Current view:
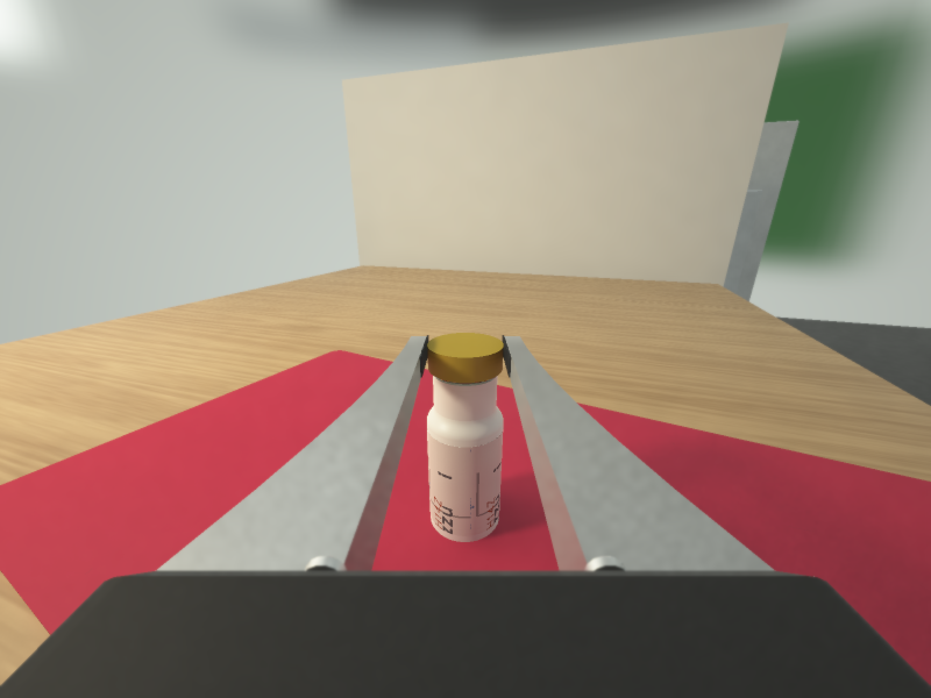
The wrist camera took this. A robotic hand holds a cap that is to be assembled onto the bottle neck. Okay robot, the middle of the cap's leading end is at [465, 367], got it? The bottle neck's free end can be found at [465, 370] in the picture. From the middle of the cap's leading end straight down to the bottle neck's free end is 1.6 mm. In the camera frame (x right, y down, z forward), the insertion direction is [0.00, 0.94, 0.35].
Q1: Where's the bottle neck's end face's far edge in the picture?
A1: [465, 359]
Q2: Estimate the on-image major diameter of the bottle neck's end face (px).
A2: 62
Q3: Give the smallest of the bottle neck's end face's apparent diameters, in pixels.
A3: 25
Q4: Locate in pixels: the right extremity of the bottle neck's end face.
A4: [496, 370]
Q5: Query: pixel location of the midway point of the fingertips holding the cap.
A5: [465, 343]
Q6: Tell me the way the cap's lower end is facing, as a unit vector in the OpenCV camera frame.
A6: [0.00, 0.94, 0.34]
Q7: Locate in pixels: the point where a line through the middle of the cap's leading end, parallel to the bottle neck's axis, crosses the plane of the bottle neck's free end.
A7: [465, 370]
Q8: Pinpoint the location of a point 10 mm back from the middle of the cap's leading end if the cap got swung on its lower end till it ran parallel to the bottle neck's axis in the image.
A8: [465, 347]
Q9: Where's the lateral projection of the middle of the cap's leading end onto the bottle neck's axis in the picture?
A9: [465, 367]
